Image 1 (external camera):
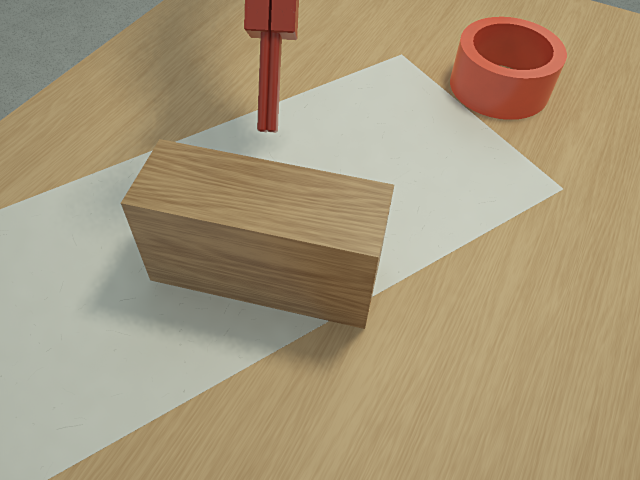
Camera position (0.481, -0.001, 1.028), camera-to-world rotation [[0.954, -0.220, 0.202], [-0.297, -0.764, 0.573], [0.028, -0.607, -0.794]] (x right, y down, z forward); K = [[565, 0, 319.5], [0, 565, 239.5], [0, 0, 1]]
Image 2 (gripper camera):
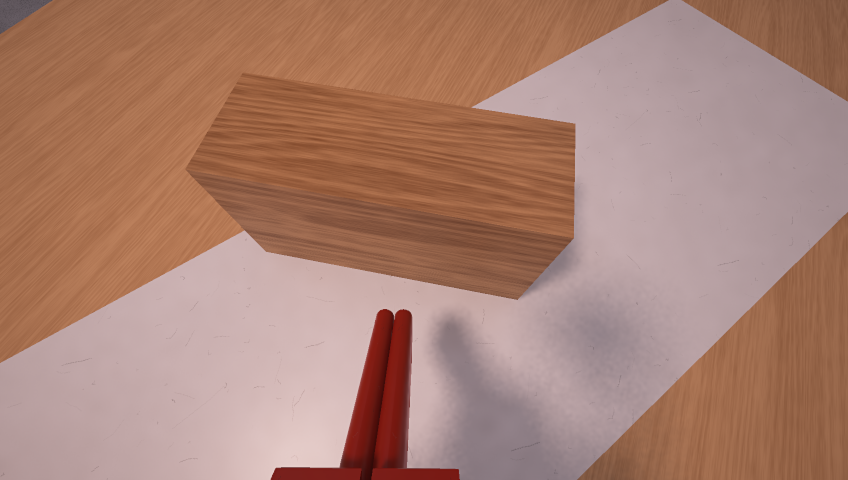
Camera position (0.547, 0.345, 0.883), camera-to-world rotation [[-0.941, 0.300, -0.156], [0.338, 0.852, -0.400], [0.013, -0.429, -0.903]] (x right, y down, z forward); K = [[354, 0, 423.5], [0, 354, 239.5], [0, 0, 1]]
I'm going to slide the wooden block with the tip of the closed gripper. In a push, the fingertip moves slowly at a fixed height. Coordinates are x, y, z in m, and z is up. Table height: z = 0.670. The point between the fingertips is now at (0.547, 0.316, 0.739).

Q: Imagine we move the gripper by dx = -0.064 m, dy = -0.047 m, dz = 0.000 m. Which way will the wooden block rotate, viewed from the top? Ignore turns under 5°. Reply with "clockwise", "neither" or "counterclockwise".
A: counterclockwise

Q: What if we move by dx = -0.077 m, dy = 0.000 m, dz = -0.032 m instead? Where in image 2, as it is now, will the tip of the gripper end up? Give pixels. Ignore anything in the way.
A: (541, 294)

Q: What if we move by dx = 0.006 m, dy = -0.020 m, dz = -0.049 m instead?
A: (377, 319)

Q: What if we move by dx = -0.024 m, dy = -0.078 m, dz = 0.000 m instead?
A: (393, 166)

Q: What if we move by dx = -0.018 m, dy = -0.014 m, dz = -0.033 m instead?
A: (425, 307)
